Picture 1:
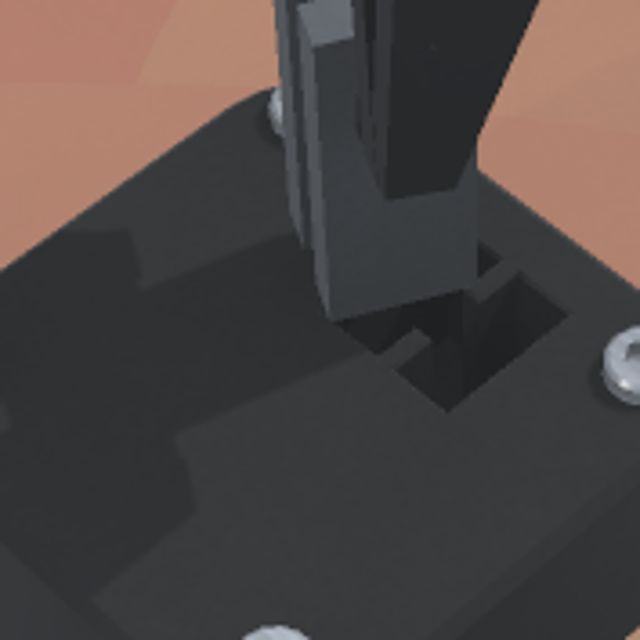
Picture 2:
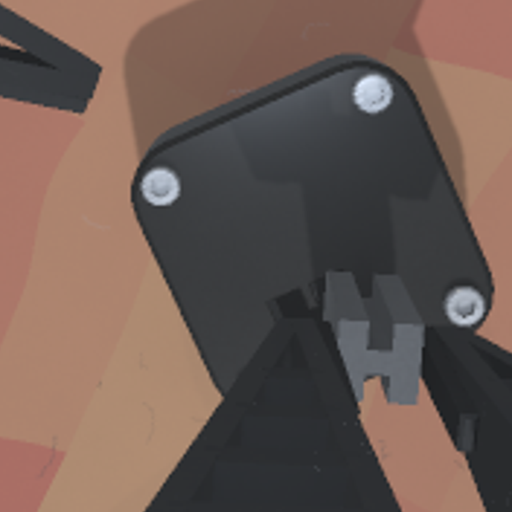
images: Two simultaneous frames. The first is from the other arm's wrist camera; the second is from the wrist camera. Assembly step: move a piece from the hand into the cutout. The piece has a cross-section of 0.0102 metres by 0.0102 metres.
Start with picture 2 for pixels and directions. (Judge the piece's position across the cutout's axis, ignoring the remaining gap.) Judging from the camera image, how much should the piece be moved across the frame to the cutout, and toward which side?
5.9 mm toward the left
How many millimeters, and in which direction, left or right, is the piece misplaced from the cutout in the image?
5.9 mm, right
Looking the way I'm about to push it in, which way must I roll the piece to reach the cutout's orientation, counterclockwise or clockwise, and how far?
Counterclockwise, 27°.
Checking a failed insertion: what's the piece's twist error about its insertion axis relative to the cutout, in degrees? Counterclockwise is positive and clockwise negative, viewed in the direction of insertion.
-27°
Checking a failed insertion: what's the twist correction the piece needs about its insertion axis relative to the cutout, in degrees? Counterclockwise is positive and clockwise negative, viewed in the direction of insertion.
27°
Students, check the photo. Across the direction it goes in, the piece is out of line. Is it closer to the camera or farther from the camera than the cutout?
Closer
